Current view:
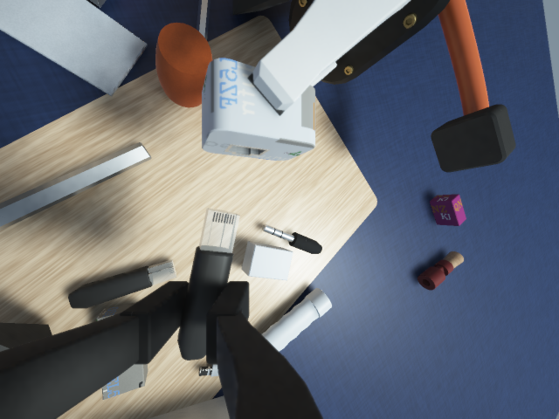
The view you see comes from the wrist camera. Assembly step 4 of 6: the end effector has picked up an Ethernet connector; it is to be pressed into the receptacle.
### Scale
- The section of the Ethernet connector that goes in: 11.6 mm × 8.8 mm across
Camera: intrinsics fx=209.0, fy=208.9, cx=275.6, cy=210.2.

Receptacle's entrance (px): [246, 150]
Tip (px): [223, 211]
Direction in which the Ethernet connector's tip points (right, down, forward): [0.21, -0.98, -0.02]
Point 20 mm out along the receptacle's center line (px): [246, 205]
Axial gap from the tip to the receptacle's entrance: 22.2 mm
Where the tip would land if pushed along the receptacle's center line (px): [223, 153]

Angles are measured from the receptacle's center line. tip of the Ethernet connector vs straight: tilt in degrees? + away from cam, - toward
-4°

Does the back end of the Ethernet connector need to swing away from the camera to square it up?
No

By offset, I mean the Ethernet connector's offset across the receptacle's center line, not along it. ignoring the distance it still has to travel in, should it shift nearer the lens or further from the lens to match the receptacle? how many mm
nearer the lens, 5.0 mm

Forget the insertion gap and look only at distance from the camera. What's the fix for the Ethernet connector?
Move it toward the camera.

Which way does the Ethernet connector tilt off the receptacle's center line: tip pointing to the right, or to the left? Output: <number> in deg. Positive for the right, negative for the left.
12

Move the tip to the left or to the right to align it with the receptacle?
Right

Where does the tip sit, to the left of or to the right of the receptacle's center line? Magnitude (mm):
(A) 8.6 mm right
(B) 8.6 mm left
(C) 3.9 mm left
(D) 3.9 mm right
B
